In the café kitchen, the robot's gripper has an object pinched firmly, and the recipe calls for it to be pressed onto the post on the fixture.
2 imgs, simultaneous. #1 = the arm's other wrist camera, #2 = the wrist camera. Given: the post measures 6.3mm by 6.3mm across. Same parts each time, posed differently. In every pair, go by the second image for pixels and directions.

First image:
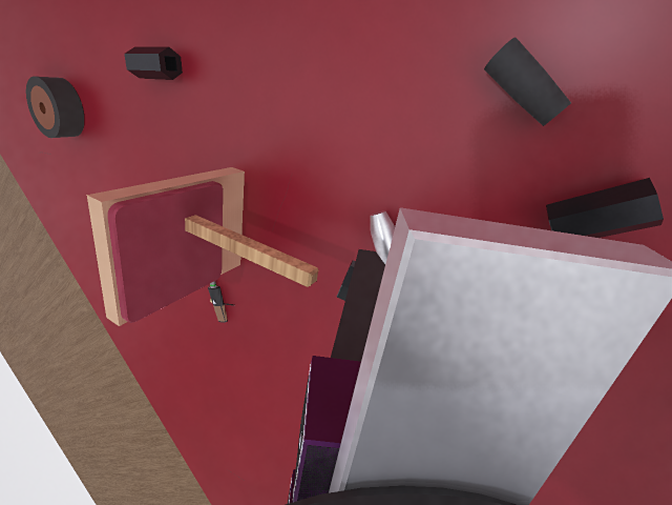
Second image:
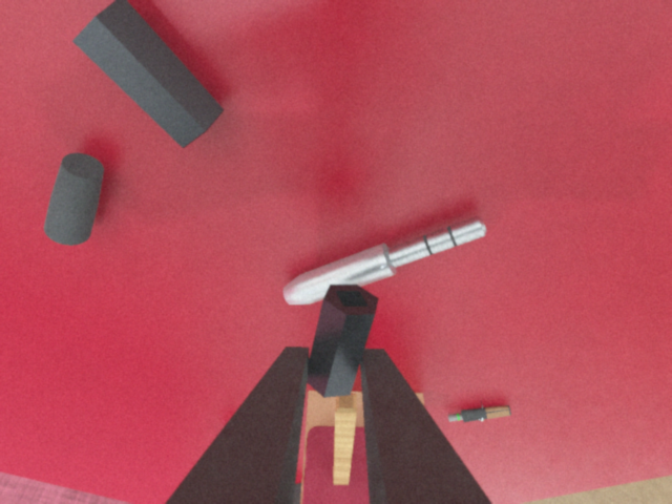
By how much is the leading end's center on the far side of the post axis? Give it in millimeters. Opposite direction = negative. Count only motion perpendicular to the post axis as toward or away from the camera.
0.5
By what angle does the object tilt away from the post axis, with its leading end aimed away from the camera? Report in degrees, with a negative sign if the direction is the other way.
-17
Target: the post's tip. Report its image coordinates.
[346, 401]
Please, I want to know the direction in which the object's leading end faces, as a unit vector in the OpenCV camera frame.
[-0.21, 0.87, 0.44]

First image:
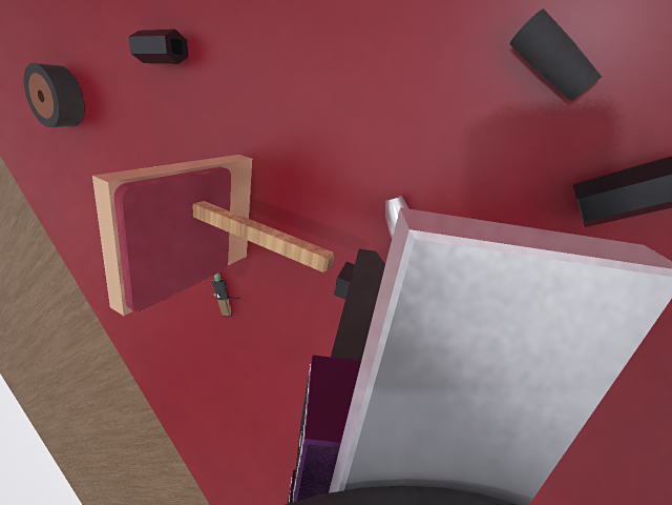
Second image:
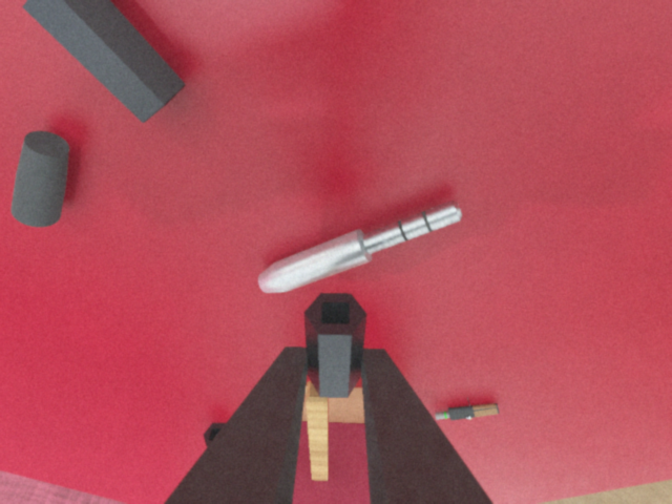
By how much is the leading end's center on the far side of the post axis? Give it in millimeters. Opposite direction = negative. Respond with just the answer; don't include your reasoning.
1.0
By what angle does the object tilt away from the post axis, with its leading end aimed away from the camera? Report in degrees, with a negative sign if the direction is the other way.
-3
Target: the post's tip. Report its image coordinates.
[317, 390]
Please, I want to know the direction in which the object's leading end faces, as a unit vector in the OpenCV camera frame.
[-0.01, 0.76, 0.65]

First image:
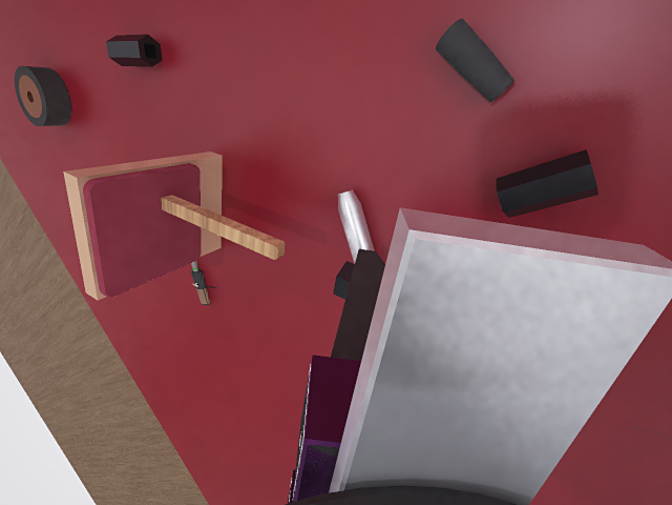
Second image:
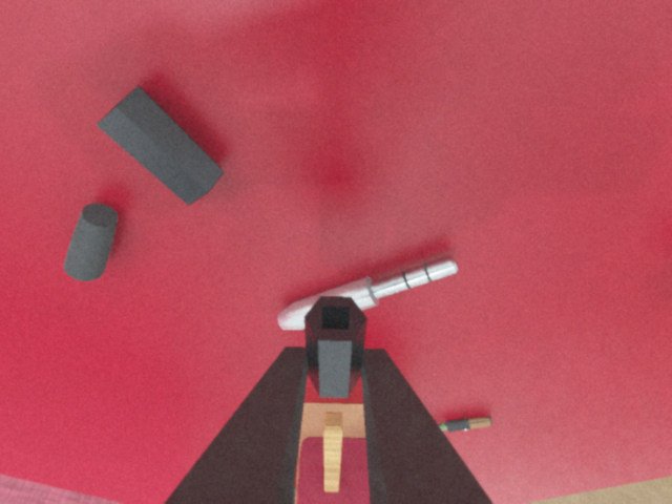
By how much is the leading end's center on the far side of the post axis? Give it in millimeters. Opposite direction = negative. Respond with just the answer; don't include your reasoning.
0.0
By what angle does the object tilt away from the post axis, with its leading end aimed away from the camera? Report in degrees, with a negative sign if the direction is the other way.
0
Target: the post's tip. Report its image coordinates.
[333, 419]
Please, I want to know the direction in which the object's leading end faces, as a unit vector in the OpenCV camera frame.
[-0.01, 0.72, 0.69]

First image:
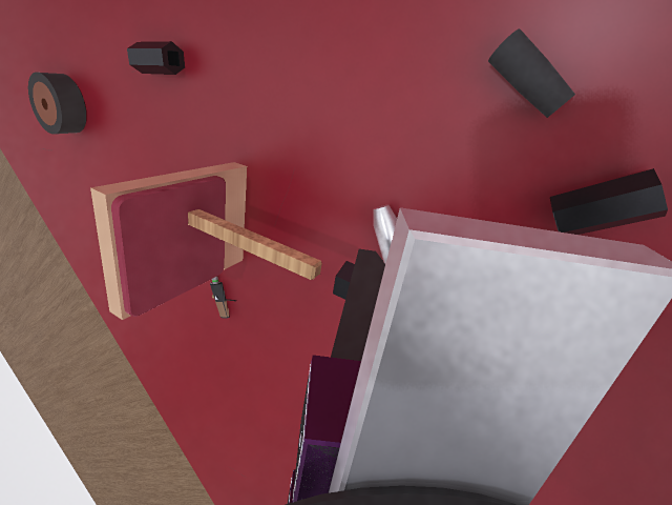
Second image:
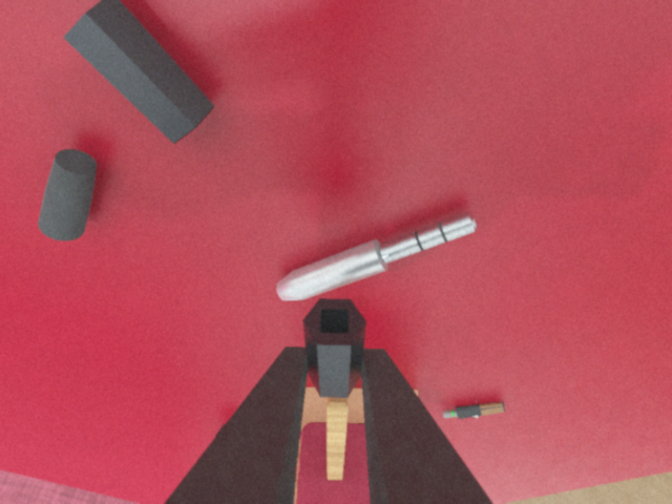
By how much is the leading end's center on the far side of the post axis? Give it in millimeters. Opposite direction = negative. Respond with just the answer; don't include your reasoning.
0.7
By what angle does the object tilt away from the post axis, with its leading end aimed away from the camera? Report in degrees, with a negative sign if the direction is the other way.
2
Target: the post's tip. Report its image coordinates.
[337, 395]
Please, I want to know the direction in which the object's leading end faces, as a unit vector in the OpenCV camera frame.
[0.00, 0.70, 0.72]

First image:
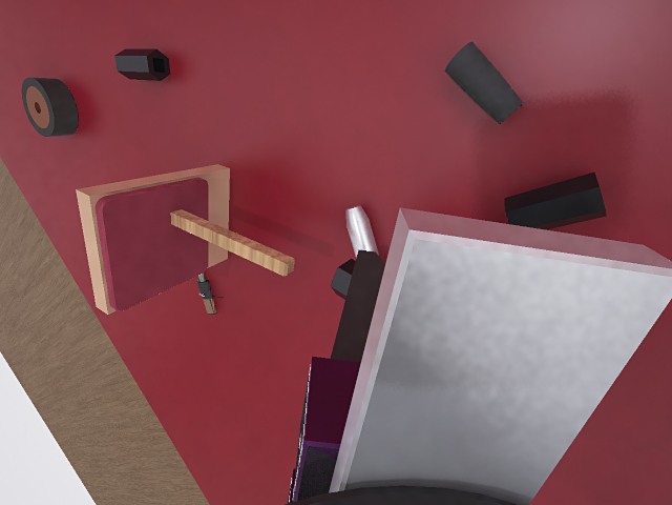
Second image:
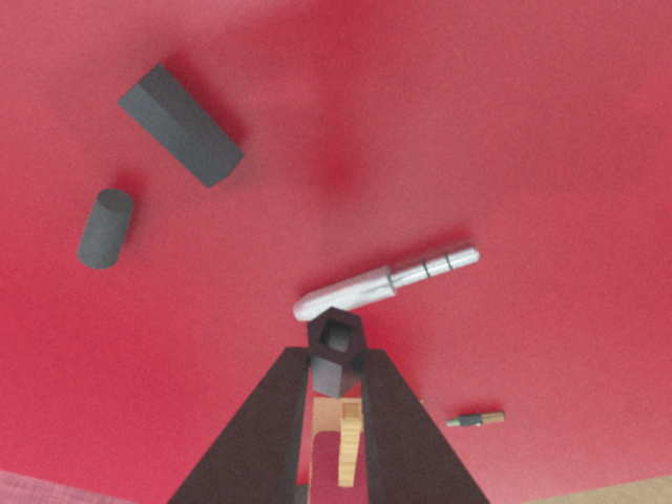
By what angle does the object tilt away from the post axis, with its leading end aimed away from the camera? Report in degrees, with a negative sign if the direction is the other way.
11
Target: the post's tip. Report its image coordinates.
[351, 411]
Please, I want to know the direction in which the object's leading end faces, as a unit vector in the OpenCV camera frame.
[-0.03, 0.58, 0.81]
